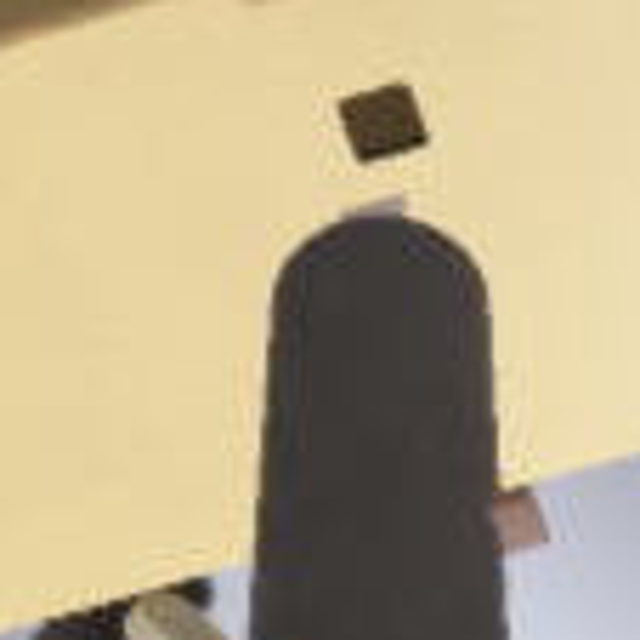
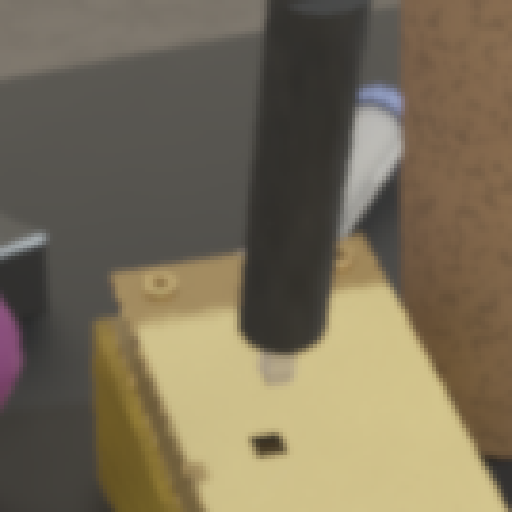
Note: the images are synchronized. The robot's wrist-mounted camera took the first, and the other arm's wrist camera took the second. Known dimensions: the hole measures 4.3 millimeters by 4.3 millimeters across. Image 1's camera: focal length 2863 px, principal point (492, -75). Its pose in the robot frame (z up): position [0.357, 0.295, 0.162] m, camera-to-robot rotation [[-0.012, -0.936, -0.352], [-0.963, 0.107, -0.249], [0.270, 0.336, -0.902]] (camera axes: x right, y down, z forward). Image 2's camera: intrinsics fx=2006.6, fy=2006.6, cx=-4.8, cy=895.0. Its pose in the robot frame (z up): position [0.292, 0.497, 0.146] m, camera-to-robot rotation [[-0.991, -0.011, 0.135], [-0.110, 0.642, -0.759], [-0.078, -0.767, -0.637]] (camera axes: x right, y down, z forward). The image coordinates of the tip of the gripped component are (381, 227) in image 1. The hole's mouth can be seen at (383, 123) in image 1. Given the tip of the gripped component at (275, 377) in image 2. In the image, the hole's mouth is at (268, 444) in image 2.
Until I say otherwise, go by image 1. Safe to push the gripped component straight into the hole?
Yes. It's lined up and straight, so guide it straight in.
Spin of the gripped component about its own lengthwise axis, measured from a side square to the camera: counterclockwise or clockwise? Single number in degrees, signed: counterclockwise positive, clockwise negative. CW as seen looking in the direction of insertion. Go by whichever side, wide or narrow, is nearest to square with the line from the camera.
19
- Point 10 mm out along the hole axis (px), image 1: (381, 219)
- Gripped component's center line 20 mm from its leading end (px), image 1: (379, 466)
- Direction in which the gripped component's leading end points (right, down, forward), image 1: [-0.03, -0.43, 0.90]
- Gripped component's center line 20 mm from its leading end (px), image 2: (291, 238)
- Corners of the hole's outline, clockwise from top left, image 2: (247, 436), (279, 431), (289, 453), (256, 458)
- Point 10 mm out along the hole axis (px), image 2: (275, 382)
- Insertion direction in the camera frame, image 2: [0.03, 0.58, 0.81]
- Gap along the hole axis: 11 mm
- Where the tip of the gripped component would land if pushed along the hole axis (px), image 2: (268, 444)
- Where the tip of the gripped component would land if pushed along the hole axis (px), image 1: (383, 122)
